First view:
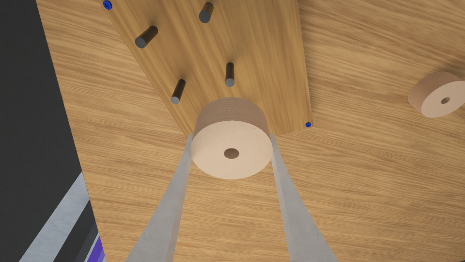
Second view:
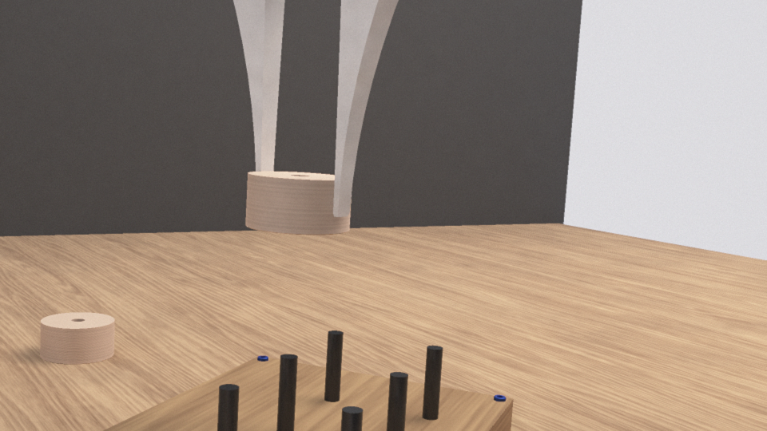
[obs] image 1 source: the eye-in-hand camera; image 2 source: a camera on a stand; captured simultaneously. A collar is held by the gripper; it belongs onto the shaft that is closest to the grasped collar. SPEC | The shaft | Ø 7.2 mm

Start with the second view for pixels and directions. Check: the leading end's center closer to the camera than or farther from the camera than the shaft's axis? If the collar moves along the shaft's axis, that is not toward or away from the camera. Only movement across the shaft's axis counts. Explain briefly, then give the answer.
The second view: leading end at [297, 227], shaft at [289, 356]
The first view: leading end at [231, 127], shaft at [229, 82]
Let g be the gap along the axis, d the offset away from the second view's camera, and s the offset to the right in the second view
s ≈ 0.9 mm
In the second view it looks 51.5 mm out along the axis: 0.96 g + 0.27 d = 51.5
In the first view it looks 1.4 mm across the axis (right is positive): 0.72 d - 0.69 s = 1.4
Solving: g = 52.9 mm, d = 2.8 mm
Answer: Farther
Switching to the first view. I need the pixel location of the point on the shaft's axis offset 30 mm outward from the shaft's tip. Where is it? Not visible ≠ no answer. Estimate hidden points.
[229, 103]
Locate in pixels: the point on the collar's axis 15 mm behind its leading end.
[231, 145]
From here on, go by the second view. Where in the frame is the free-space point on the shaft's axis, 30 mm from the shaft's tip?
[292, 284]
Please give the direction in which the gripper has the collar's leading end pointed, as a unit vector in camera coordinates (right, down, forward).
[-0.06, 0.99, 0.11]
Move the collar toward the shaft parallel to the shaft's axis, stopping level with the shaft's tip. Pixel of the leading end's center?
[291, 354]
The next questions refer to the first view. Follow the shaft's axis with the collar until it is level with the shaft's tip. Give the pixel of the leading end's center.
[231, 85]
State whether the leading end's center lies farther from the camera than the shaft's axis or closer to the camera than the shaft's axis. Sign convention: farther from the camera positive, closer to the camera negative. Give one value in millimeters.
2.6
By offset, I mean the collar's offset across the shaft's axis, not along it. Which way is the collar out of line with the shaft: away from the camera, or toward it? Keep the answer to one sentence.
It is out of line away from the camera.
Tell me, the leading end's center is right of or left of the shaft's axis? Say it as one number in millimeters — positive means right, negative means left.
1.3
